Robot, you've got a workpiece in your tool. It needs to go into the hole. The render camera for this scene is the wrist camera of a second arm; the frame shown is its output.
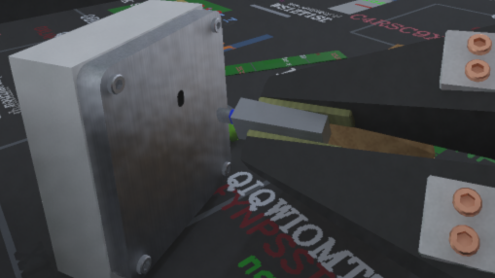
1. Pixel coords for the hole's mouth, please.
(180, 98)
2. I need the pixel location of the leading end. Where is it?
(219, 114)
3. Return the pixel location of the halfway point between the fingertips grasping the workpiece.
(256, 120)
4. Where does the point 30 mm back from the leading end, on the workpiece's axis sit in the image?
(306, 129)
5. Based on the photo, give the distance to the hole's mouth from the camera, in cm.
16.7 cm
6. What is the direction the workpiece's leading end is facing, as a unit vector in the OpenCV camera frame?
[-0.90, -0.08, 0.43]
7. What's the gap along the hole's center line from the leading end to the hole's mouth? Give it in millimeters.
18.2 mm
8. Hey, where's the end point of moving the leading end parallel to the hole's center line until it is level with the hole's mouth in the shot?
(173, 105)
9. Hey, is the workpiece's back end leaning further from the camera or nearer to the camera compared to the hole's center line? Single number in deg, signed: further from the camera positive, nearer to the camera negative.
-1
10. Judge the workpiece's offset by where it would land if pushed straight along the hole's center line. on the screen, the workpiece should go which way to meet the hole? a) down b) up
b
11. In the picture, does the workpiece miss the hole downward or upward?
It misses downward in the picture.
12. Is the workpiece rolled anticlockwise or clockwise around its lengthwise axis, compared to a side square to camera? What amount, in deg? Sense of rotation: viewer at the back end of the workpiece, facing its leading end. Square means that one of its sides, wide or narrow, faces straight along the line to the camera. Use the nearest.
clockwise, 36°
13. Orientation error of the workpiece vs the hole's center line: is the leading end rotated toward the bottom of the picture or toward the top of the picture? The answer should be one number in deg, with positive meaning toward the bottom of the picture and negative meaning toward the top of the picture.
1
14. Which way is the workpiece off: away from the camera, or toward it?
toward
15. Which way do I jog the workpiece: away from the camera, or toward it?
away
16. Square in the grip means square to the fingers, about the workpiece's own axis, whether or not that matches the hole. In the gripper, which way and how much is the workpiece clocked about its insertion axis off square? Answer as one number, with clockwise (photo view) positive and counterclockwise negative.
14°
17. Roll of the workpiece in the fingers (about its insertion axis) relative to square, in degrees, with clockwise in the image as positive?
14°
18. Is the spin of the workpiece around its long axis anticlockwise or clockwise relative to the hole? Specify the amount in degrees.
anticlockwise, 22°
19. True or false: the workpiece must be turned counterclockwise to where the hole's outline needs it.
False
